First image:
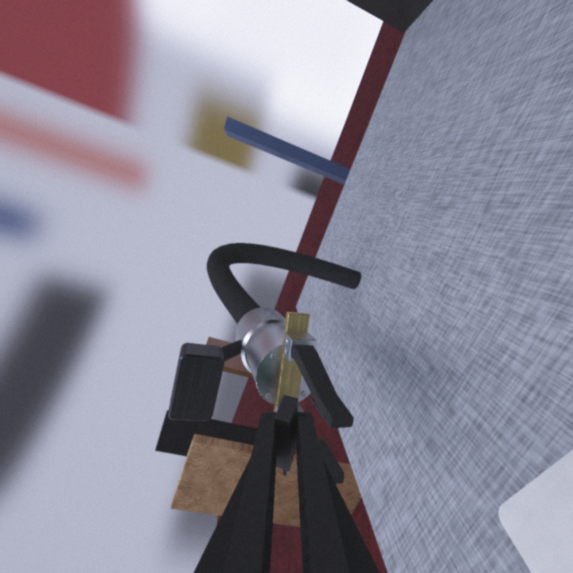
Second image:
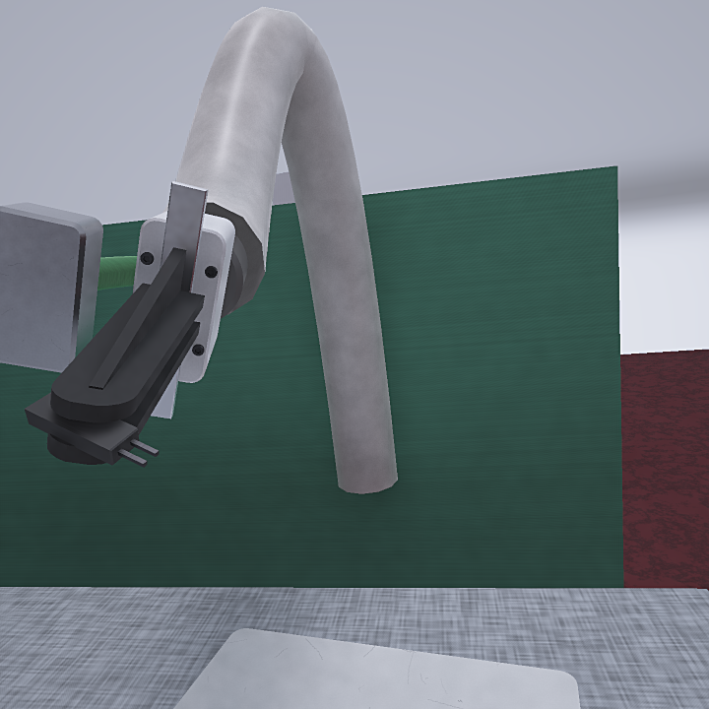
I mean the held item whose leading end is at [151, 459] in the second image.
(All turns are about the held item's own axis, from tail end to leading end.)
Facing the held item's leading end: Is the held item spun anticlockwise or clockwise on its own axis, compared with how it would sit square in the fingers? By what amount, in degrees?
Anticlockwise, 17.9°
